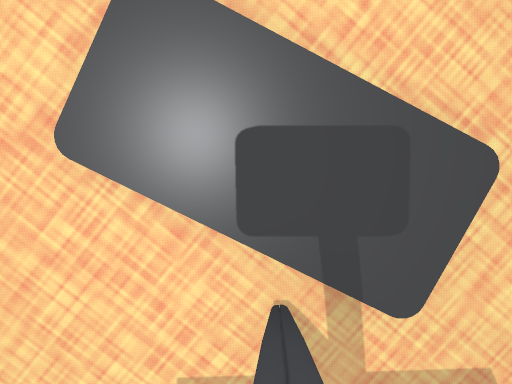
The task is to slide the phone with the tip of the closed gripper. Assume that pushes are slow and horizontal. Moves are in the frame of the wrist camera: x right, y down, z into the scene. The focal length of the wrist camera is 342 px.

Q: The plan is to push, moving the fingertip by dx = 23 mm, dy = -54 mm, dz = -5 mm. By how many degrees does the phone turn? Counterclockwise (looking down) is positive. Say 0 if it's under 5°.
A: 21

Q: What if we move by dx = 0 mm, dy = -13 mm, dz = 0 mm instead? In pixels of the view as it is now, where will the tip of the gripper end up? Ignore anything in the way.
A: [279, 278]
